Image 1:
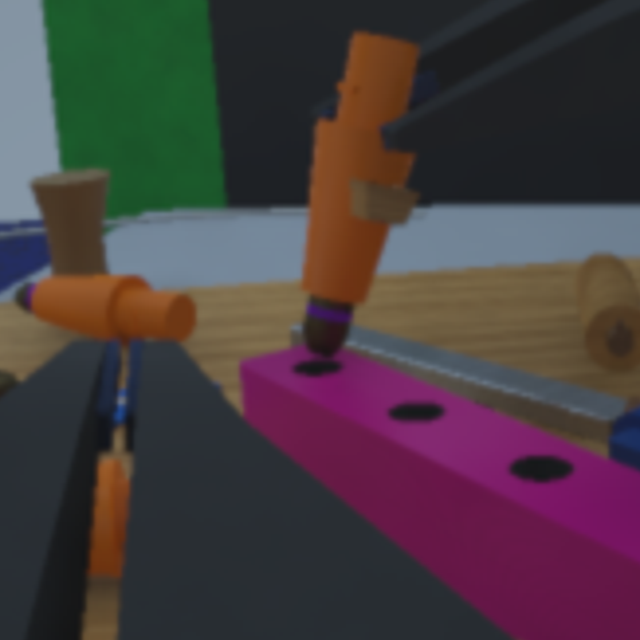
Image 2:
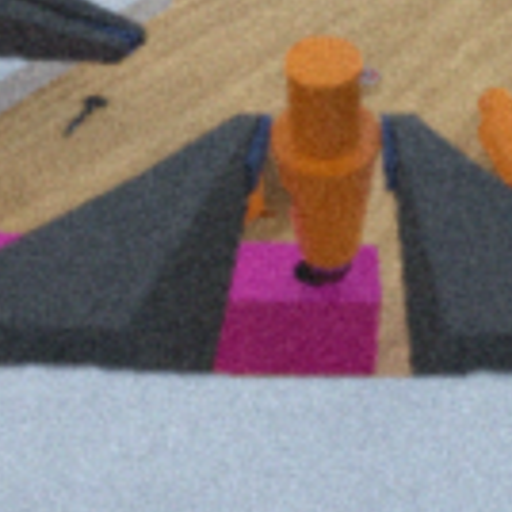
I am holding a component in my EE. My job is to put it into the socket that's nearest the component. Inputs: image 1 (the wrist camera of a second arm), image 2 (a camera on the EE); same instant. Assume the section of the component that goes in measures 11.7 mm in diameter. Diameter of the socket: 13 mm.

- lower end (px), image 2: (330, 274)
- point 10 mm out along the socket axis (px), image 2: (315, 243)
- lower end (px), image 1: (320, 353)
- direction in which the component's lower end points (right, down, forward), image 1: [-0.19, 0.96, 0.20]
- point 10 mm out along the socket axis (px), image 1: (315, 328)
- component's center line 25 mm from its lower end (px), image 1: (342, 255)
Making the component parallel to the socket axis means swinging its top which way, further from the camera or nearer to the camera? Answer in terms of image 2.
further
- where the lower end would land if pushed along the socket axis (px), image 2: (330, 279)
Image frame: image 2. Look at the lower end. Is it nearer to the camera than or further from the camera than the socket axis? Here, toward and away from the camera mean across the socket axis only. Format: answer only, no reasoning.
nearer
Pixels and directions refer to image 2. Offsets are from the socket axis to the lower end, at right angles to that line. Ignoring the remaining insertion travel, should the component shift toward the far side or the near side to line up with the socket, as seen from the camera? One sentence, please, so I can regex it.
It should shift toward the far side.
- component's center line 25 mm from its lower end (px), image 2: (328, 219)
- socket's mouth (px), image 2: (315, 271)
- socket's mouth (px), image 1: (317, 367)
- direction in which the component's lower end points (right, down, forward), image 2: [0.00, 0.71, 0.71]
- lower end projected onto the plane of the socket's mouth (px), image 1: (321, 360)
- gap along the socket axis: 1.9 mm
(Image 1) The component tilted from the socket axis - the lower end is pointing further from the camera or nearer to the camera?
nearer
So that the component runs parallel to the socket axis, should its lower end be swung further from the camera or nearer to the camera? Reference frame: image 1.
further
